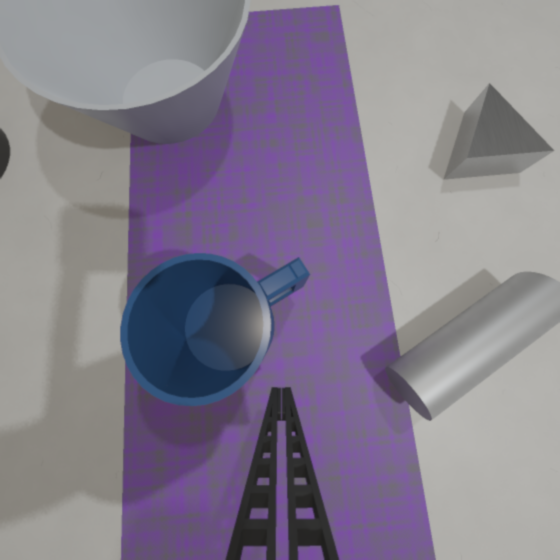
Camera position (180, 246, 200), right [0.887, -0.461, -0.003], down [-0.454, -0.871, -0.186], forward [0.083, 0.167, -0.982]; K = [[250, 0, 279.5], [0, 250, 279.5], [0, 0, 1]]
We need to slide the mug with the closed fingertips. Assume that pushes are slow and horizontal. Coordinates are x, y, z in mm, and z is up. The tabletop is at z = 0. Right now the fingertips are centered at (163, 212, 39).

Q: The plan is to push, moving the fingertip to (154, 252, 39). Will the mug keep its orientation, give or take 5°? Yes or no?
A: Yes
